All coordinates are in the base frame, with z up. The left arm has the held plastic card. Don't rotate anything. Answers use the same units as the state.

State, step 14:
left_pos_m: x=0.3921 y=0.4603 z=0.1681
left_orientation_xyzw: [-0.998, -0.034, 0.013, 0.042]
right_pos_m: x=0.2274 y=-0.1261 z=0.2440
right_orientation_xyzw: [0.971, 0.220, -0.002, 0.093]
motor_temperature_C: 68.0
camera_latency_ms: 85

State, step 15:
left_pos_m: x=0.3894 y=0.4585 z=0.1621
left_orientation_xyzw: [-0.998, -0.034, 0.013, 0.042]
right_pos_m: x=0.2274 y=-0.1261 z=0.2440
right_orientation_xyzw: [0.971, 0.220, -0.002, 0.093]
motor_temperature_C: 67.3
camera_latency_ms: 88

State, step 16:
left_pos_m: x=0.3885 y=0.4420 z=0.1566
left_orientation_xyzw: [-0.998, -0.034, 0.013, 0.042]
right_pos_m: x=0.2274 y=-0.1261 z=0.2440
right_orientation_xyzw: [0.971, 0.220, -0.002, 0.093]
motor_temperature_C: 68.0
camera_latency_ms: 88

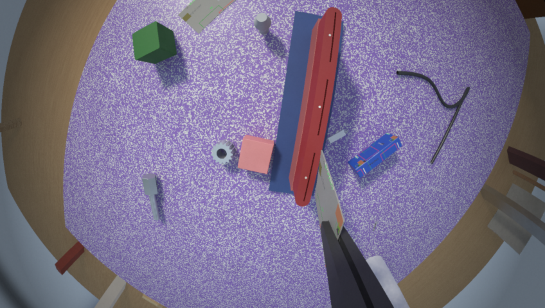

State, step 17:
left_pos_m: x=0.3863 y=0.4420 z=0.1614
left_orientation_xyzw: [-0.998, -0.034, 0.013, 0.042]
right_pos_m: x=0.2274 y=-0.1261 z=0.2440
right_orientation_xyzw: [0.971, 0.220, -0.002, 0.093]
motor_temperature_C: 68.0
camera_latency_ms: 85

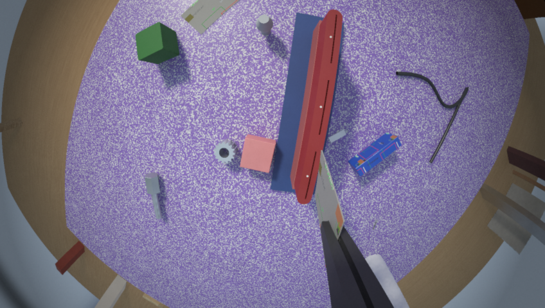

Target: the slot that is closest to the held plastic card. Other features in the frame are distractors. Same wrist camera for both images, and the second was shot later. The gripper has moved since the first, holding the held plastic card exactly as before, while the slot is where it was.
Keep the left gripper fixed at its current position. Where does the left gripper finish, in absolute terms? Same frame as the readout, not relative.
x=0.3863 y=0.4420 z=0.1614
